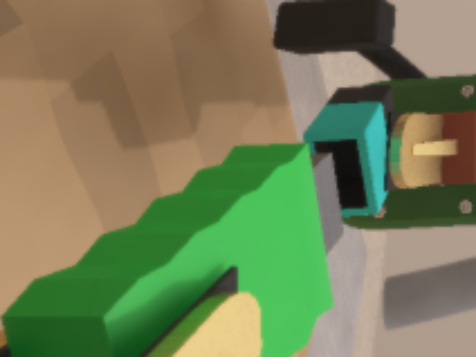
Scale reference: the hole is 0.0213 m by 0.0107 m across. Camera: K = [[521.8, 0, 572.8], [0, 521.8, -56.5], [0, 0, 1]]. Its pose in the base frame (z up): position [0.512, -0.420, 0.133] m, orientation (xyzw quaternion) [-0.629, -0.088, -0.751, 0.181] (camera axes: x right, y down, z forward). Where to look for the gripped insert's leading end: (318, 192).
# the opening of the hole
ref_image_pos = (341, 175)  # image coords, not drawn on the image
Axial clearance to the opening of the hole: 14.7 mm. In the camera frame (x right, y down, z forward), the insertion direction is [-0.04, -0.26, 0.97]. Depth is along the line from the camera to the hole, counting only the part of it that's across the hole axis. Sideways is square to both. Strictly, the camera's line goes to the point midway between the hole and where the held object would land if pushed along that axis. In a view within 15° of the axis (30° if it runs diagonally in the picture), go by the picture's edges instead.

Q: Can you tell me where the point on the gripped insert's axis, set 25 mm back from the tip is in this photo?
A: (242, 268)
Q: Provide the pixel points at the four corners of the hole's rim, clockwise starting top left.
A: (314, 142), (355, 140), (366, 206), (327, 209)
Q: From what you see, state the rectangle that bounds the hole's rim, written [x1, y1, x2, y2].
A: [314, 140, 366, 209]
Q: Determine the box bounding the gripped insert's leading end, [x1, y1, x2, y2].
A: [293, 153, 343, 231]
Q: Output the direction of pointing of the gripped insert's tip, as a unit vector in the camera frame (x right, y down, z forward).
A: [0.11, -0.12, 0.99]
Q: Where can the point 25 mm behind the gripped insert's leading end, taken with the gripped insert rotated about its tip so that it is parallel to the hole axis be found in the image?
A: (263, 284)
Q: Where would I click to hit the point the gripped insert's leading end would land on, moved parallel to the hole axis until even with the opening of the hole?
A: (342, 153)
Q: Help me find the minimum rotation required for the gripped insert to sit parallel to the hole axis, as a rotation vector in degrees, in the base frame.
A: [-6, 6, 8]
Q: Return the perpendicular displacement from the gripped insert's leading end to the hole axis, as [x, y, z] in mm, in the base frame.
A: [4.2, -5.3, -1.3]
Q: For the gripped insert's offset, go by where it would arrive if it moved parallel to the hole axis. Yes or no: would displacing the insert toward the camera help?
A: No
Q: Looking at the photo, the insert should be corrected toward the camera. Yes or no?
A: No
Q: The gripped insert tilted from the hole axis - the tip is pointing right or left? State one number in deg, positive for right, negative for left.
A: 11.5
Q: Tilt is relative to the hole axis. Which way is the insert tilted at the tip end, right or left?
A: Right
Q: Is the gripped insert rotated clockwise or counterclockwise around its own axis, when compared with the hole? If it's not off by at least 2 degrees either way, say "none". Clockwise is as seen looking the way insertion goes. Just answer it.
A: Counterclockwise
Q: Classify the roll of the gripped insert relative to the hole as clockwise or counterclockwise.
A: Counterclockwise
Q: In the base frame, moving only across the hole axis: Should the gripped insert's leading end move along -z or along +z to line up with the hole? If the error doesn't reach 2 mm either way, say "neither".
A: neither
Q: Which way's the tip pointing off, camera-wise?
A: Away from the camera.
